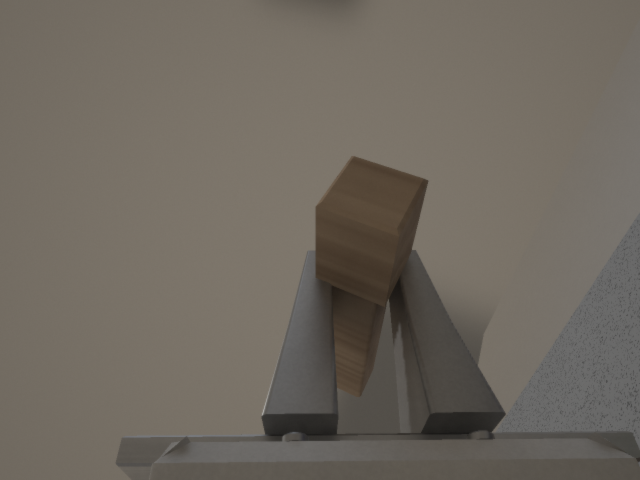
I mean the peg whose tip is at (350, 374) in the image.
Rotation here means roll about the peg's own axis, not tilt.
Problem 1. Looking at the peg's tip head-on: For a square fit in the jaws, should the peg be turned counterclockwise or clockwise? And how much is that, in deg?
Clockwise, 27 degrees
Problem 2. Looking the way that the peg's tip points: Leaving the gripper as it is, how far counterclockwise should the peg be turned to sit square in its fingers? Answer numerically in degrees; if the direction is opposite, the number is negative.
27
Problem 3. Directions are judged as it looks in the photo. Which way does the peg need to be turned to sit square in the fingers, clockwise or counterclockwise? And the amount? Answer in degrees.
Counterclockwise, 27 degrees
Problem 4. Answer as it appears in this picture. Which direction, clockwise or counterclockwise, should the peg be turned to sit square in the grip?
Counterclockwise
